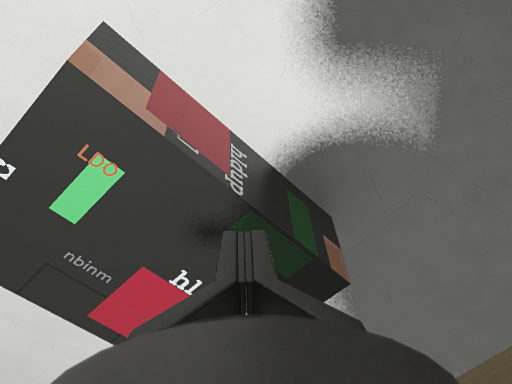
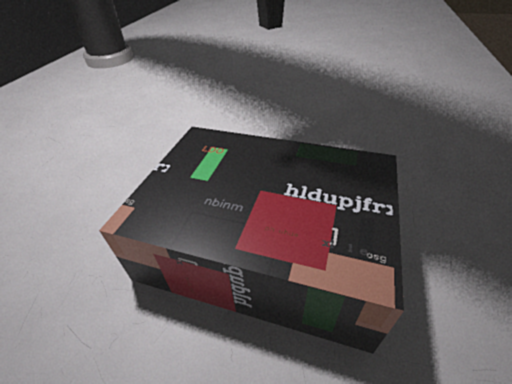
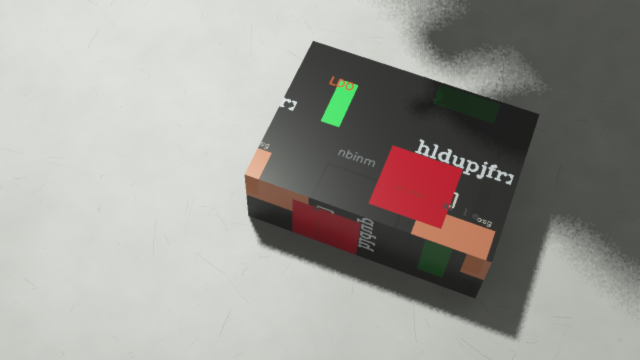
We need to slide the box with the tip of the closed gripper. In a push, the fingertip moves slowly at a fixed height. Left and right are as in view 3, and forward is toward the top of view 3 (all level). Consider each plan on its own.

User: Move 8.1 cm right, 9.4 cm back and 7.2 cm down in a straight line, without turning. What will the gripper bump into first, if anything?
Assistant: Nothing

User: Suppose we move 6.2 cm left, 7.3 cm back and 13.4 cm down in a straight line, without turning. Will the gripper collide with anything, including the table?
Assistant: Yes

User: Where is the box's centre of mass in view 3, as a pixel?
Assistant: [391, 165]

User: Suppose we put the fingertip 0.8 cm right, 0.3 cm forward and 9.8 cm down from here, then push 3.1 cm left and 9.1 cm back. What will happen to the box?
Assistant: It slides, and turns counterclockwise by about 10° (seen from above).
